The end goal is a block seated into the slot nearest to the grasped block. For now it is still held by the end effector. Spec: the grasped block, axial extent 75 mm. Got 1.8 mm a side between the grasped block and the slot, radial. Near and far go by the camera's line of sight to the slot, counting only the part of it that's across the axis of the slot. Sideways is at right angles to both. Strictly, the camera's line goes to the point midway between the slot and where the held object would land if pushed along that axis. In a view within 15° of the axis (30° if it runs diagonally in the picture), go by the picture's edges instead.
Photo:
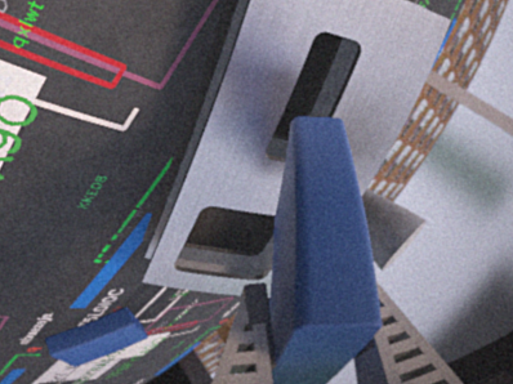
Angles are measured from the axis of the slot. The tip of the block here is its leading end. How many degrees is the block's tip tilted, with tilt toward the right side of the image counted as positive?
12°
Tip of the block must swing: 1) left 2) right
1
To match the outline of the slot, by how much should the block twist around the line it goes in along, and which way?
Clockwise, 18°.
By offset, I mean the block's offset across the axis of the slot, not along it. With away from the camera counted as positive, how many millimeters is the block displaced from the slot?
14.4 mm
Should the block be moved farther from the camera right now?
No
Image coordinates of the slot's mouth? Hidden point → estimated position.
[313, 104]
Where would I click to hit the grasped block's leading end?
[306, 176]
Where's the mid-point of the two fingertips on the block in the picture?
[302, 285]
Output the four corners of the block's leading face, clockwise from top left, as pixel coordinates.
[293, 116], [343, 118], [316, 222], [275, 220]
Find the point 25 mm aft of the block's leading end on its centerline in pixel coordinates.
[310, 226]
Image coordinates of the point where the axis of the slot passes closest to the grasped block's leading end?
[330, 130]
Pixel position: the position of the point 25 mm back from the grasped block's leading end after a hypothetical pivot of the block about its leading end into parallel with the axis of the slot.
[326, 222]
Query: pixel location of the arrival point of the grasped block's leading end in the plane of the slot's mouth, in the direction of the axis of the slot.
[294, 146]
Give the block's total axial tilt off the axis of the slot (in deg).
13
